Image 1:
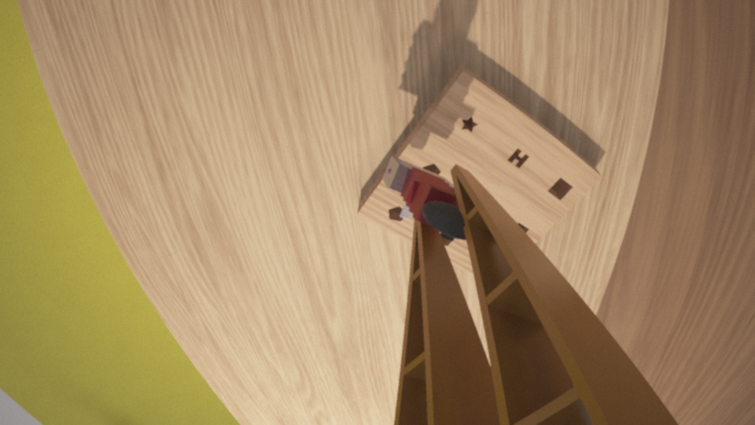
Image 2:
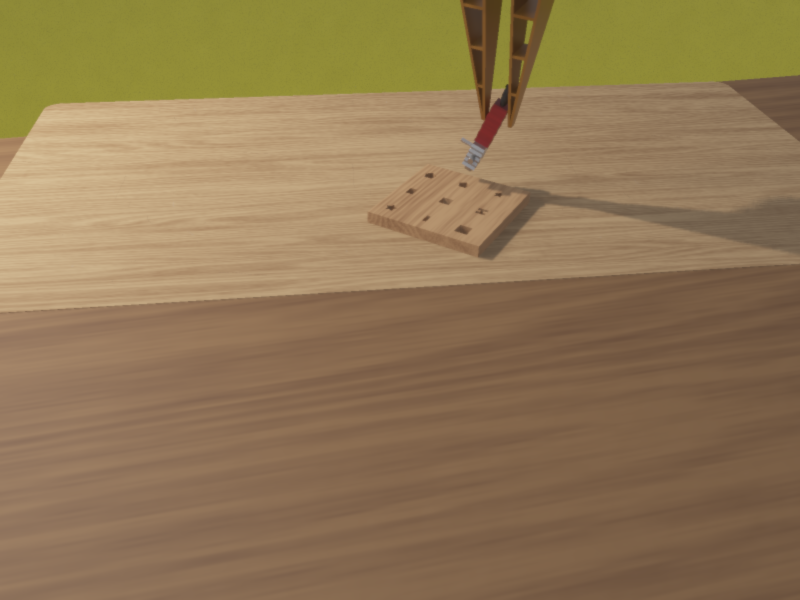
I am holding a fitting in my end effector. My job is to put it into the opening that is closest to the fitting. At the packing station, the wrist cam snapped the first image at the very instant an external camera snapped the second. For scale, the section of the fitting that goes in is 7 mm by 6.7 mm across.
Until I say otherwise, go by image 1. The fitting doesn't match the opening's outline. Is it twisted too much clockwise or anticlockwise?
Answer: anticlockwise
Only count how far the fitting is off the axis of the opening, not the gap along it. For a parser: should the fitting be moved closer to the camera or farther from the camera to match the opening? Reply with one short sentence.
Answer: It should be moved farther from the camera.
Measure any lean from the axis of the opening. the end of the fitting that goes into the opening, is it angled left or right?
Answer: left
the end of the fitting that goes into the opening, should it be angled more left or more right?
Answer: right
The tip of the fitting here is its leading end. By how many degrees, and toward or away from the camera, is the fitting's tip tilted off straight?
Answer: 20 degrees, away from the camera.
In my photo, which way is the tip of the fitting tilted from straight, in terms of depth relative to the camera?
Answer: Away from the camera
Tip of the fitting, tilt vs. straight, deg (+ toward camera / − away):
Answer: -20°
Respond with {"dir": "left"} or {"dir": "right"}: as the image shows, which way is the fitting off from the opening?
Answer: {"dir": "left"}
